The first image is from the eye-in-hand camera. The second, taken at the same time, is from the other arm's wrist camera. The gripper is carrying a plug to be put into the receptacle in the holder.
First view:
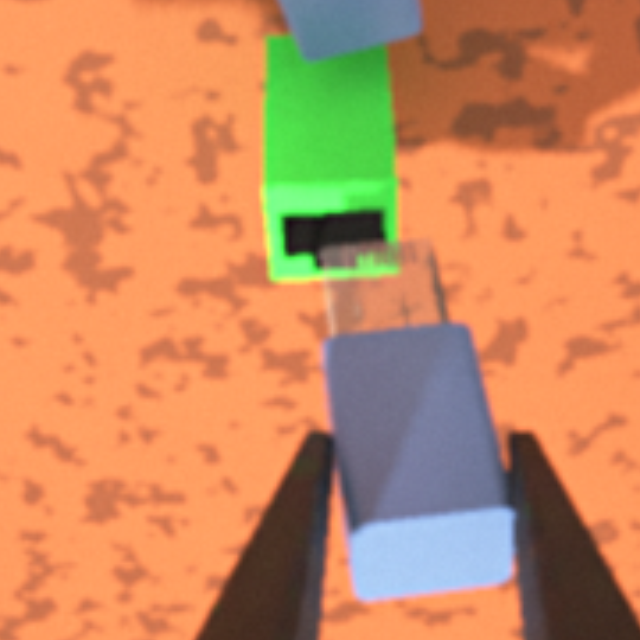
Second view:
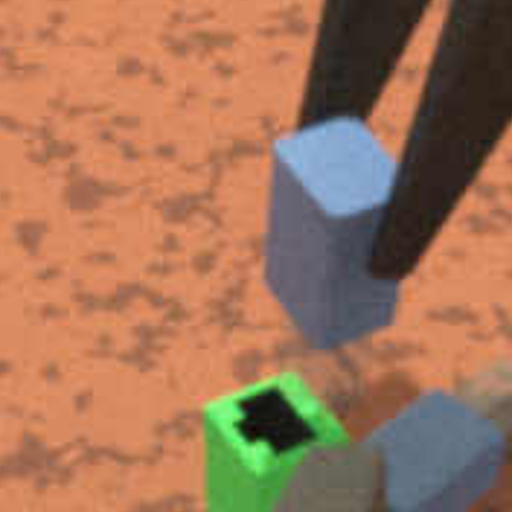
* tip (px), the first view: (377, 263)
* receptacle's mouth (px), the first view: (333, 233)
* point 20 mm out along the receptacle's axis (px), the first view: (338, 363)
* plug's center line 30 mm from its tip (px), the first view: (419, 483)
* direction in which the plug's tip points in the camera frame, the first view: [-0.13, -0.73, 0.67]
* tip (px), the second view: (320, 380)
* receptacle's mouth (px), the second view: (275, 419)
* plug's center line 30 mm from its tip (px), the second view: (338, 216)
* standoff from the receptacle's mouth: 9.5 mm
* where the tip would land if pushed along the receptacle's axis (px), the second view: (318, 430)
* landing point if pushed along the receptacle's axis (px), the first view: (373, 205)
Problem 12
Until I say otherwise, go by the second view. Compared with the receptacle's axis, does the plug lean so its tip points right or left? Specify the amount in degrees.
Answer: left, 2 degrees
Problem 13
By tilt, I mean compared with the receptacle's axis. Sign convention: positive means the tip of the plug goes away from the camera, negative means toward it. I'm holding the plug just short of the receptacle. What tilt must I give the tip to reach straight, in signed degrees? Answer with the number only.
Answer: -4
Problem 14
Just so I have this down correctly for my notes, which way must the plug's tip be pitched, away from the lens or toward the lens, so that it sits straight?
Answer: Toward
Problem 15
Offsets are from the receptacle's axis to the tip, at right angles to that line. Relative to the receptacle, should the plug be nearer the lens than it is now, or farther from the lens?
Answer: Farther
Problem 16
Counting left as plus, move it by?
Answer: 5.8 mm
